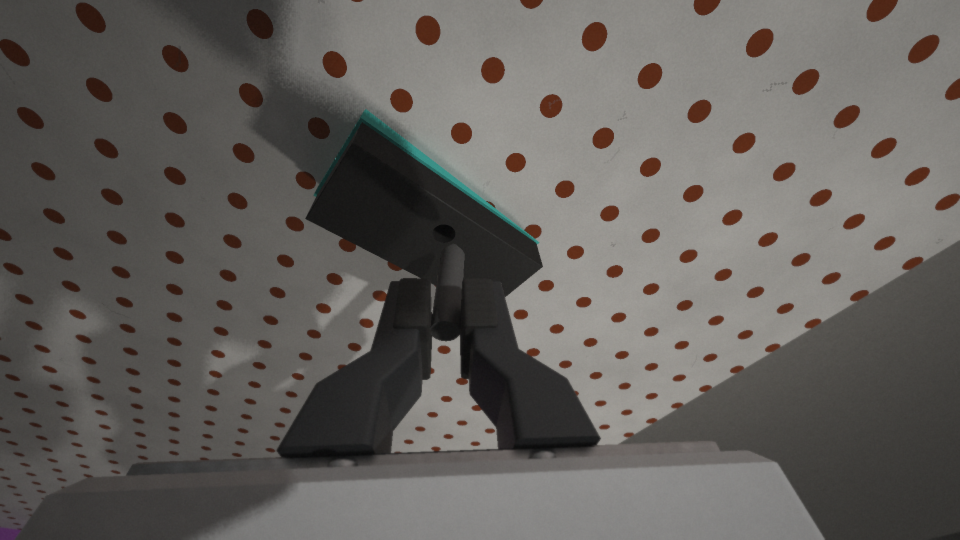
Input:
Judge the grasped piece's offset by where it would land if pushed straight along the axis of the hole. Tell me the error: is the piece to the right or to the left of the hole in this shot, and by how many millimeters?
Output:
To the right, 3.7 millimeters
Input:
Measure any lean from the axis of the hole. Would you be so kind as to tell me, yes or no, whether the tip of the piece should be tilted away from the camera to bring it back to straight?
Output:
No
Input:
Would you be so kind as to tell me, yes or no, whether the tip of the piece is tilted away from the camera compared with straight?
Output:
Yes
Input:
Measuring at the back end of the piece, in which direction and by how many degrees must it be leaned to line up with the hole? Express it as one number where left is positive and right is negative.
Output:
-4°
